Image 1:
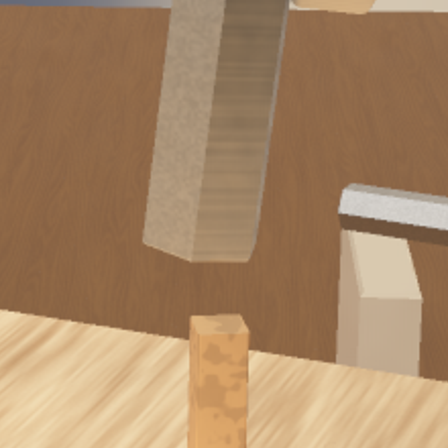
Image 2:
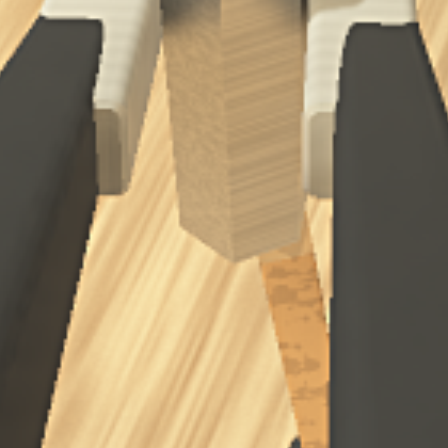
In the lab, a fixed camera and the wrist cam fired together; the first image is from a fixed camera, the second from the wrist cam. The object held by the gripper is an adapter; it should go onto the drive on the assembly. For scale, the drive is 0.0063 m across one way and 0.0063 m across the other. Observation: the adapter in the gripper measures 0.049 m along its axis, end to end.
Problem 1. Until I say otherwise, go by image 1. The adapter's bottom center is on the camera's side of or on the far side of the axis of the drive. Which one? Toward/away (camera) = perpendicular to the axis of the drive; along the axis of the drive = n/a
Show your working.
Image 1: bottom at (199, 243), drive at (219, 324)
Image 2: bottom at (245, 205), drive at (282, 235)
Let g be the gap along the axis, d the offset away from image 1's camera, and s the offset to the right in image 1
s ≈ -2.6 mm
In image 1 it looks 9.6 mm out along the axis: 0.93 g + 0.36 d = 9.6
In image 2 it looks 3.9 mm out along the axis: 0.53 g + 0.83 d - 0.17 s = 3.9
Solving: g = 11.6 mm, d = -3.2 mm
Answer: Camera's side
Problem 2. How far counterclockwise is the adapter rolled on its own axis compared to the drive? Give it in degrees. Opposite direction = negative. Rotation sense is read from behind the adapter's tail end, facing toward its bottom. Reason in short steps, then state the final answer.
Across its bottom, its midline runs from (145, 244) to (252, 243)
Matched to the drive, that would run from (142, 239) to (256, 247)
So it's rolled about 12° counterclockwise
Answer: +12
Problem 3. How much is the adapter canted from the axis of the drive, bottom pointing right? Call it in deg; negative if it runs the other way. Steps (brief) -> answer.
Bottom at (199, 243)
20 mm back along its center line: (220, 83)
If it were straight, that would be at (202, 82)
The difference has a component of 17.7 px right
At about 8.57 px/mm, that's 17.7 / 8.57 = 2.1 mm
Its tail end leans asin(2.1 / 20) = 6° that way, so its bottom points left
Answer: -6
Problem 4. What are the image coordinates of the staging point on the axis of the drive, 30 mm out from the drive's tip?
(225, 89)
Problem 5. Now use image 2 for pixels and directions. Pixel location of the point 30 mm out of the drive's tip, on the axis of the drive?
(250, 76)
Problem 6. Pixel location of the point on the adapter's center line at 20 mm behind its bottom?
(241, 93)
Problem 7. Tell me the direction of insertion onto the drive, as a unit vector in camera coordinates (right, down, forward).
[0.06, 0.69, 0.72]
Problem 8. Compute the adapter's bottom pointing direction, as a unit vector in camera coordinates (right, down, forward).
[-0.05, 0.69, 0.72]
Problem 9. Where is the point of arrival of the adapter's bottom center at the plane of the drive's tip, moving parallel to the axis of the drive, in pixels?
(258, 261)
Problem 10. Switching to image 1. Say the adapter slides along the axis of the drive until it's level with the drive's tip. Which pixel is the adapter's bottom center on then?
(197, 333)
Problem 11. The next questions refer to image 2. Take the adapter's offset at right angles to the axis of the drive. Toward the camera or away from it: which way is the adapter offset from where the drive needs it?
Toward
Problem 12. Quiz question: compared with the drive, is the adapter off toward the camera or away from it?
Toward it
